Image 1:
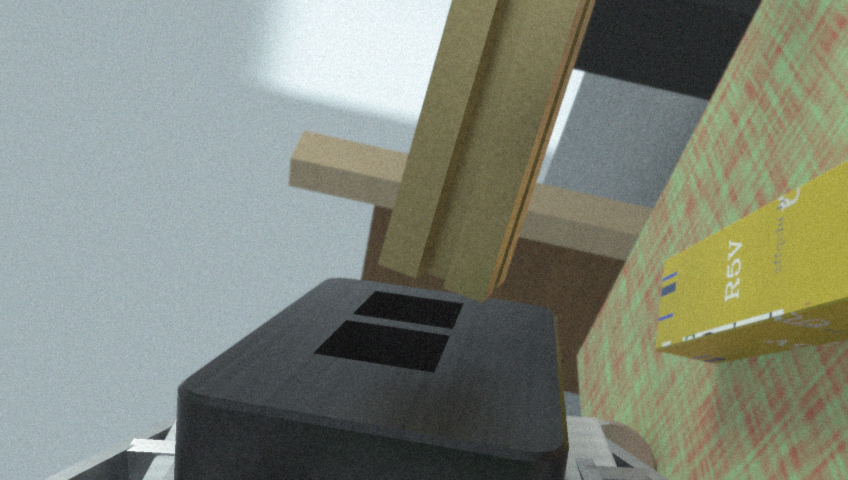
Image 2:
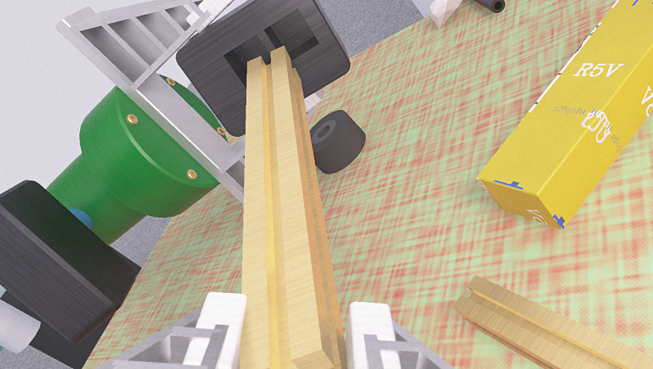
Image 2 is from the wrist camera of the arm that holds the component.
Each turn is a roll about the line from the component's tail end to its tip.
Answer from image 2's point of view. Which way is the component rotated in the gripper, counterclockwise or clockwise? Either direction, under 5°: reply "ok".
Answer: counterclockwise
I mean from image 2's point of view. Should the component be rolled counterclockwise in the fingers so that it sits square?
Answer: no
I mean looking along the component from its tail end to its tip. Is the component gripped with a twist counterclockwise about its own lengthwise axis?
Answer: yes
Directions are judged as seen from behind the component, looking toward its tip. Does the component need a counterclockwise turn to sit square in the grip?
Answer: no
